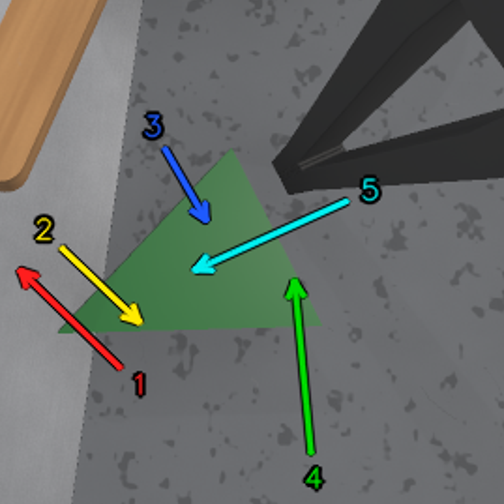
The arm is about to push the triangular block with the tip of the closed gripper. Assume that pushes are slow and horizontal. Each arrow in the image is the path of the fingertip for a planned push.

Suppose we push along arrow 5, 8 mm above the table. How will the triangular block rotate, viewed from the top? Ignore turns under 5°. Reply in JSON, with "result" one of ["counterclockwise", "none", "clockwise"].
{"result": "none"}
